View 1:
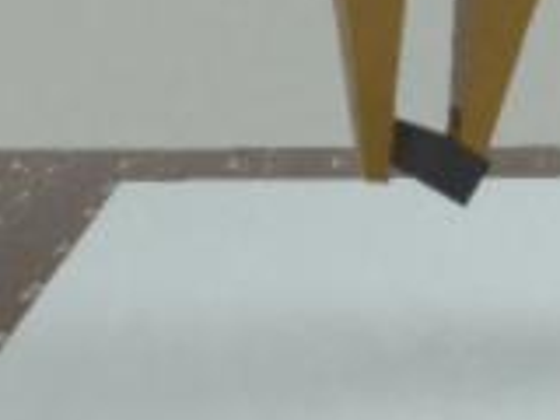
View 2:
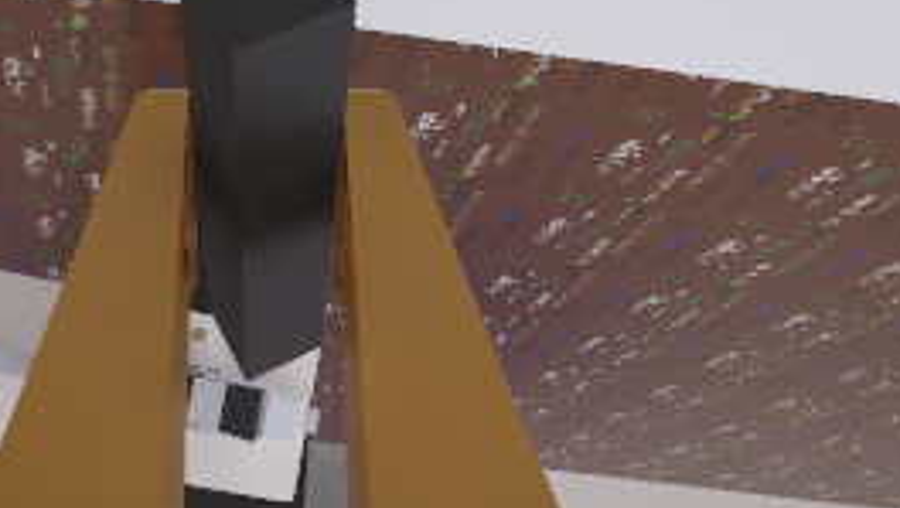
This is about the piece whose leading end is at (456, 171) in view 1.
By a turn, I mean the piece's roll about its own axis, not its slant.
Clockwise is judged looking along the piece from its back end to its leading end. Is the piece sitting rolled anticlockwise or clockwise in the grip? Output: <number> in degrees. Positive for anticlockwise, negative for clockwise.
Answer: 27
